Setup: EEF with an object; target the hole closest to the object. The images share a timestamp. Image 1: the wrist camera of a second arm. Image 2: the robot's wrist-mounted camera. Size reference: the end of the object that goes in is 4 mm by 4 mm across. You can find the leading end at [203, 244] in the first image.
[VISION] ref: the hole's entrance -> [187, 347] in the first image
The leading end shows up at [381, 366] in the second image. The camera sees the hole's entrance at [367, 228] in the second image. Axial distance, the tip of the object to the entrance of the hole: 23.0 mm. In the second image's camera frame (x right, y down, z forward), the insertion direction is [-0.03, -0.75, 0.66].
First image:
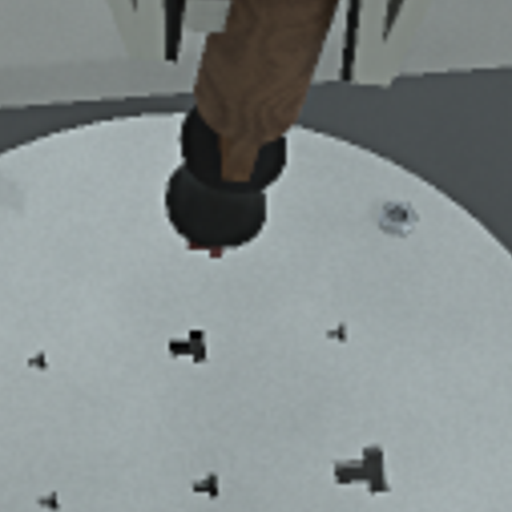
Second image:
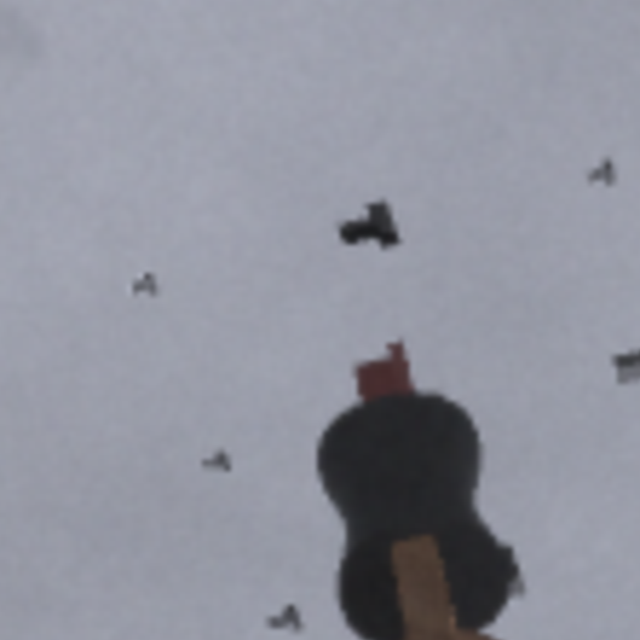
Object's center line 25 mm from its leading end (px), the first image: [234, 140]
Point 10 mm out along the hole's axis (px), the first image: [188, 311]
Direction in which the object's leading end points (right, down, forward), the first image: [-0.14, 0.43, 0.89]
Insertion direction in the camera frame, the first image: [-0.03, 0.49, 0.87]
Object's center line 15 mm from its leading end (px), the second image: [407, 497]
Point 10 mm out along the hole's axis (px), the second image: [366, 295]
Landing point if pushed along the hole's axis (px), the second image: [381, 204]
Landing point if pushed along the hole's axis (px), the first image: [199, 332]
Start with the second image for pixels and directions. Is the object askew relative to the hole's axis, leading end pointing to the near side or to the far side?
Near side
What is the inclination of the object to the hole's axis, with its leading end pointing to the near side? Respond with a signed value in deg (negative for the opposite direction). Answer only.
+2
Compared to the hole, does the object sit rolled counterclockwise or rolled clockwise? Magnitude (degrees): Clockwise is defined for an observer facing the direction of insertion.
Can't tell exactly from this view: somewhere between 20 degrees clockwise and 13 degrees counterclockwise. A closer look or another angle would help.
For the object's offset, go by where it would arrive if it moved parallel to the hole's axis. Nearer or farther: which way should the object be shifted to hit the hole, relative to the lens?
Farther
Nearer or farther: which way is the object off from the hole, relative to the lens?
Nearer
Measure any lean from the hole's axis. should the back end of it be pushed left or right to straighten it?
left
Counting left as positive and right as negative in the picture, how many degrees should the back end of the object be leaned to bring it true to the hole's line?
7°
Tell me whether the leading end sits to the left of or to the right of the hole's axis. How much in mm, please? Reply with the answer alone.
1 mm right
